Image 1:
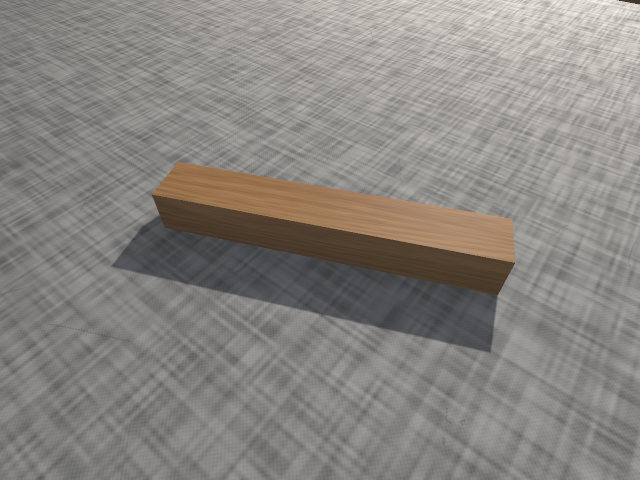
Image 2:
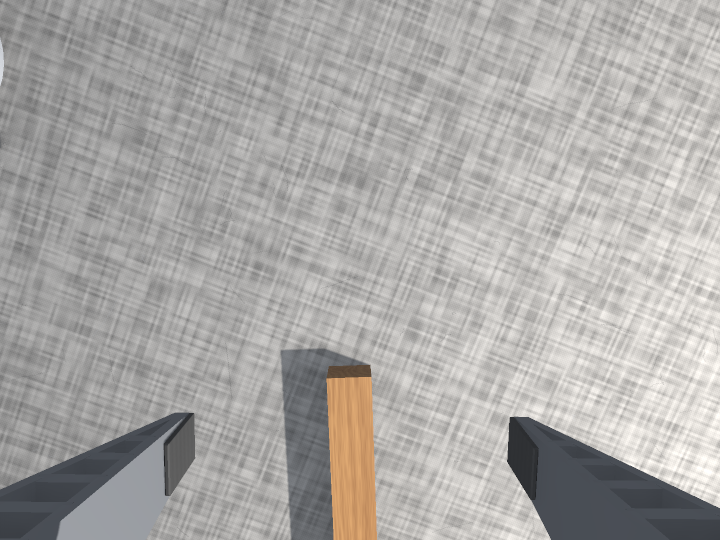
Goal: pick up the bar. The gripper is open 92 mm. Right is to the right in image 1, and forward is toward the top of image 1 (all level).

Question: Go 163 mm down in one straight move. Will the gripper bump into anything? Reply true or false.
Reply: true
